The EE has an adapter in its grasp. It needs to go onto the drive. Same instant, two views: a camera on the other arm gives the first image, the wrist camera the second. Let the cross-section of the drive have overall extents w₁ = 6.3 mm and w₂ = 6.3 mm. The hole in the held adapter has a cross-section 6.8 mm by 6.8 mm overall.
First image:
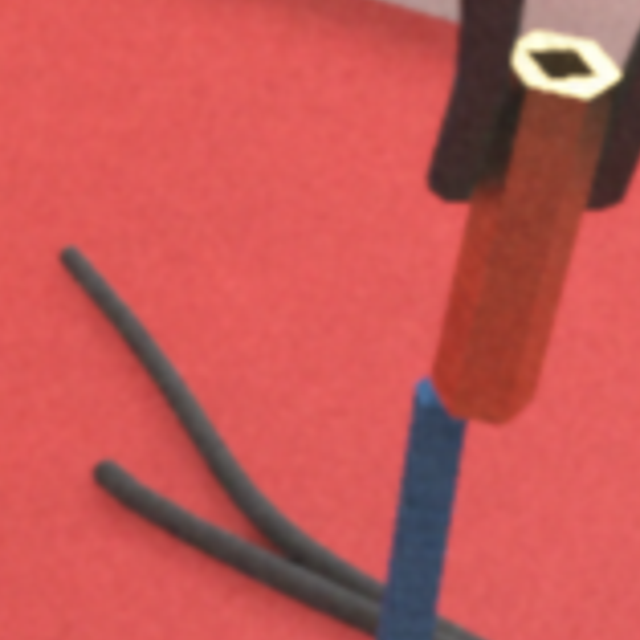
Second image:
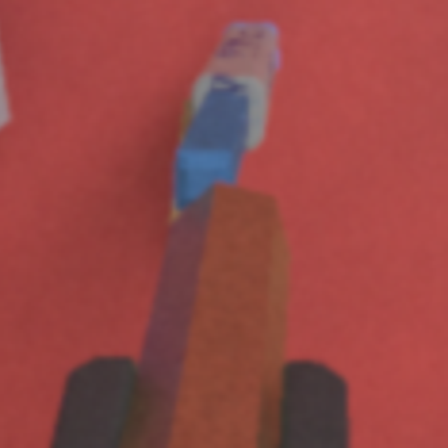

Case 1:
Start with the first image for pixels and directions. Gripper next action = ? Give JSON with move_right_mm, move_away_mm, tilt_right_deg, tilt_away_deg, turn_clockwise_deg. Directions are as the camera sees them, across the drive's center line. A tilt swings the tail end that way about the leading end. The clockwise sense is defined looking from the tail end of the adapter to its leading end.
{"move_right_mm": -4.8, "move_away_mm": 4.0, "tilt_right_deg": -3, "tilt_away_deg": 13, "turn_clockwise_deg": 15}

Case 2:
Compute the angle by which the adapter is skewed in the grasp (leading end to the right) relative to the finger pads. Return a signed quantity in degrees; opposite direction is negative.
0
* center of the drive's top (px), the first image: [444, 384]
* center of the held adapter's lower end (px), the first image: [481, 393]
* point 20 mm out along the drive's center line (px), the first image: [466, 241]
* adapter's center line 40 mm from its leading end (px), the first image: [545, 130]
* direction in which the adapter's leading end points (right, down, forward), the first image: [-0.20, 0.81, 0.55]
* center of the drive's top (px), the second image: [201, 183]
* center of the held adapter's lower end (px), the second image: [231, 236]
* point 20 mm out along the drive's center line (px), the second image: [185, 227]
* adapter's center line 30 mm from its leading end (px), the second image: [207, 404]
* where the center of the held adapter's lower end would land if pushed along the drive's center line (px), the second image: [232, 232]
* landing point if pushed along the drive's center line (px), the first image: [479, 404]
